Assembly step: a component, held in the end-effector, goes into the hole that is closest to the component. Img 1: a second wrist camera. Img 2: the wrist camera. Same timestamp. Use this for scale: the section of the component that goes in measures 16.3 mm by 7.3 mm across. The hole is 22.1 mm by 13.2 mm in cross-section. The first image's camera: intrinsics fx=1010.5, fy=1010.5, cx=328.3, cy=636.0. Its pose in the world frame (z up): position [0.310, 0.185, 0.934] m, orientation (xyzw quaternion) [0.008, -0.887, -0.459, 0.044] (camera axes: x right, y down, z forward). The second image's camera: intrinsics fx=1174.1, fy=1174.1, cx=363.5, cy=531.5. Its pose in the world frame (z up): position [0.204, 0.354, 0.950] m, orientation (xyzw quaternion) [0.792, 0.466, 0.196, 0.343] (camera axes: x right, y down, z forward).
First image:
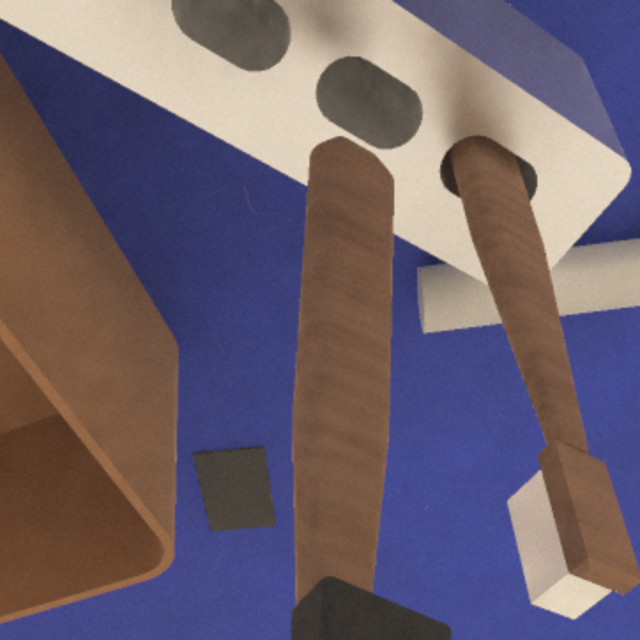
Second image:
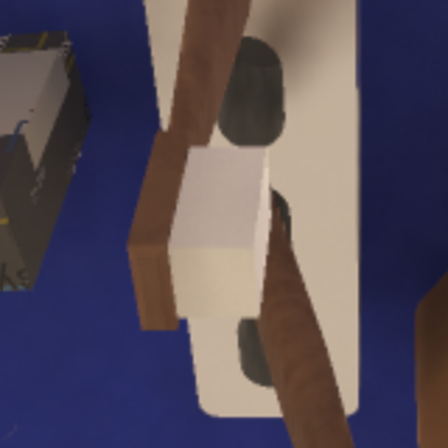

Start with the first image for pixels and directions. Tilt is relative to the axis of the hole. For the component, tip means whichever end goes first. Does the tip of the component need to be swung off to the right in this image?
No.
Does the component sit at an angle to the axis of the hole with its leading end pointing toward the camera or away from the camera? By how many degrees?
Toward, 10.7°
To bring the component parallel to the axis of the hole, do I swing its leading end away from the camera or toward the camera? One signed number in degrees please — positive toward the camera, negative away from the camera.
-10.7
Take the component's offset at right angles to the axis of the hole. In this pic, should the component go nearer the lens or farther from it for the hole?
Farther
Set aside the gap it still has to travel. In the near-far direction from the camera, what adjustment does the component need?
Move it farther from the camera.
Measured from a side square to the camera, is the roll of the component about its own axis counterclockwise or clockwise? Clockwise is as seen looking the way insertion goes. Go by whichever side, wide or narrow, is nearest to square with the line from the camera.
Clockwise
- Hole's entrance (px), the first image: [369, 104]
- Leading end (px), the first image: [353, 154]
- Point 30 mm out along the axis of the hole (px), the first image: [386, 193]
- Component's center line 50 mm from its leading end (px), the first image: [342, 388]
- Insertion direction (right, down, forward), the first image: [-0.07, -0.82, 0.57]
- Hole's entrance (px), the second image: [248, 94]
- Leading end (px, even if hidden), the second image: [242, 187]
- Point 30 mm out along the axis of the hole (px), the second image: [234, 178]
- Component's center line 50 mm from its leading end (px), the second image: [295, 353]
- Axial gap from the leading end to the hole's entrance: 22.5 mm
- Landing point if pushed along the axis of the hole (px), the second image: [251, 125]
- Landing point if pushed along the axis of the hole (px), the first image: [342, 89]
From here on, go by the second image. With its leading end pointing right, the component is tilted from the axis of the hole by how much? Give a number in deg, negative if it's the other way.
-13.1
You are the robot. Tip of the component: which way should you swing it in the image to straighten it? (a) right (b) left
a
